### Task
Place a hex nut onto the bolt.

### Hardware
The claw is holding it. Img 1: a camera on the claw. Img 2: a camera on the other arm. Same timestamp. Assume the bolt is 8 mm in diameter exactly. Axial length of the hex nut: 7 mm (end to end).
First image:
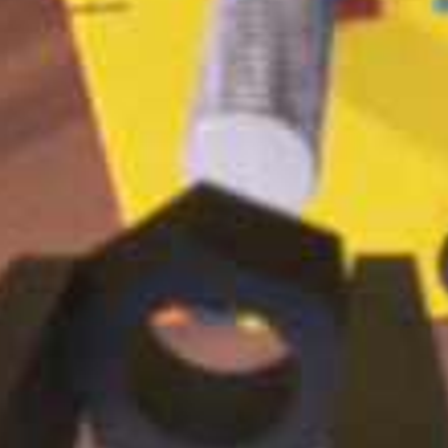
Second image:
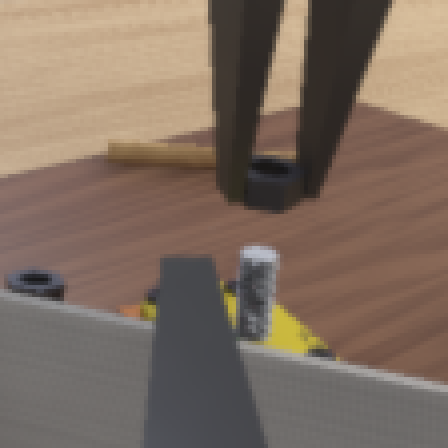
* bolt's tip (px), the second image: (259, 253)
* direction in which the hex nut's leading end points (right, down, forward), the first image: [0.01, -0.54, 0.84]
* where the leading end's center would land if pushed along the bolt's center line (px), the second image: (260, 253)
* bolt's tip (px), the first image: (249, 170)
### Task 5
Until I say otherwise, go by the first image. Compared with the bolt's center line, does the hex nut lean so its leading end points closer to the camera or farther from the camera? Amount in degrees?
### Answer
7° farther
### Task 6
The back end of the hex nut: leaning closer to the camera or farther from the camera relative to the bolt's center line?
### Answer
closer
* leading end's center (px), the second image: (265, 198)
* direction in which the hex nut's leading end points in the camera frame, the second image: [-0.13, 0.85, 0.51]
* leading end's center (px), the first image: (227, 303)
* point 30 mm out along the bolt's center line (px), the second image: (272, 111)
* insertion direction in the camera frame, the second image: [-0.08, 0.91, 0.41]
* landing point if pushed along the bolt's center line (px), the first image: (247, 169)
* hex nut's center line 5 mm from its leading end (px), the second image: (268, 176)
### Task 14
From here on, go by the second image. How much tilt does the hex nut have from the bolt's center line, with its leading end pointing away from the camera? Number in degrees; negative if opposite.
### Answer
7
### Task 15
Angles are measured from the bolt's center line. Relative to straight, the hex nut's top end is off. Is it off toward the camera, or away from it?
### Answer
toward
